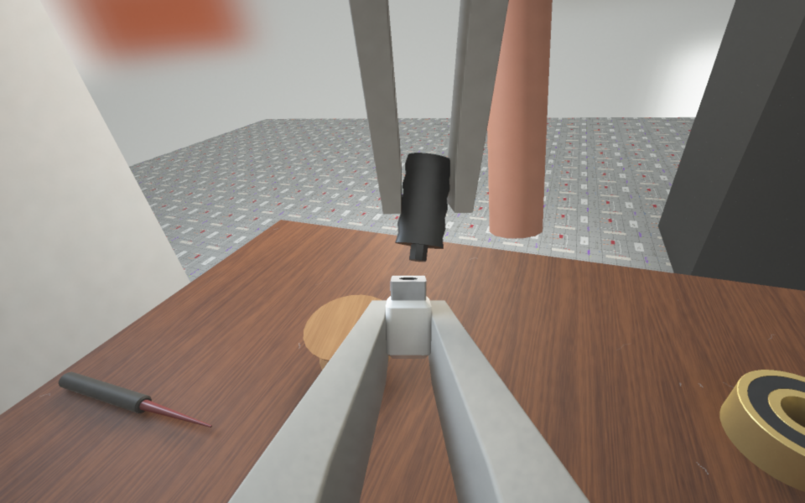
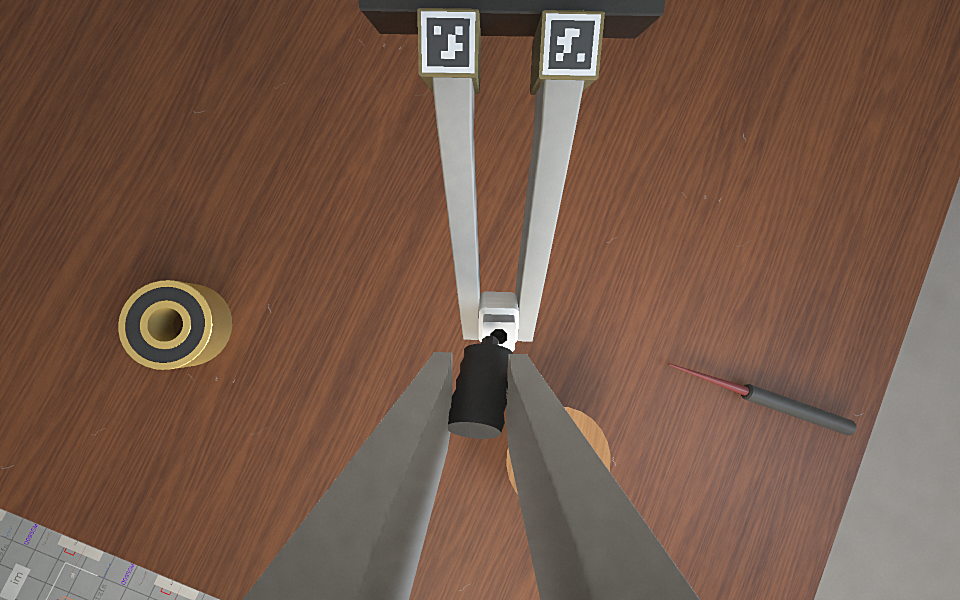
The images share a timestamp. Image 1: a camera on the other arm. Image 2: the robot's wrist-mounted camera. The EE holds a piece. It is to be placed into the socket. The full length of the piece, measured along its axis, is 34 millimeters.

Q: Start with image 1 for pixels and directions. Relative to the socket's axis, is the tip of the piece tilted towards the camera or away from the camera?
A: towards
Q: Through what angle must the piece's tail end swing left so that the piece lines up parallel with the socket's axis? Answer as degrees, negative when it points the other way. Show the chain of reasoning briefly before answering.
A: Tip at [417, 260]
30 mm back along its center line: [428, 168]
If it were straight, that would be at [417, 161]
The difference has a component of 11.3 px right
At about 3.22 px/mm, that's 11.3 / 3.22 = 3.5 mm
Its tail end leans asin(3.5 / 30) = 7° that way, so its tip points left
So: +7
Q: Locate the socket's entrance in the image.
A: [408, 278]
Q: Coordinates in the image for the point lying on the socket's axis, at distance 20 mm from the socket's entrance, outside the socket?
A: [408, 214]
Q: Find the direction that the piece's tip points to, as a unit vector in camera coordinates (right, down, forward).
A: [-0.12, 0.98, -0.13]
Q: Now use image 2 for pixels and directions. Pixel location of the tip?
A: [490, 341]
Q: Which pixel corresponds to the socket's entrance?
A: [498, 336]
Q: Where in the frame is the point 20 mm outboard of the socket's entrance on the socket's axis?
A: [500, 370]
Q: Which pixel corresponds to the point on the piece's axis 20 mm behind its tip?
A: [481, 389]
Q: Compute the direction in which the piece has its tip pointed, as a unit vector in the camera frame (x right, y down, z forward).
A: [0.15, -0.59, 0.80]
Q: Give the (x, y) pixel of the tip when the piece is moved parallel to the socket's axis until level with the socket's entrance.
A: [490, 332]
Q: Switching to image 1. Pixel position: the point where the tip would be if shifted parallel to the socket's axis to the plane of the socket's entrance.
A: [417, 279]
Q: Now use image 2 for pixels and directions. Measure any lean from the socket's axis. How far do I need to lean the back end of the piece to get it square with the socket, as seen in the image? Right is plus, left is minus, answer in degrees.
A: 7°
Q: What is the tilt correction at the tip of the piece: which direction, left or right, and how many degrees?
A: Left, 7°
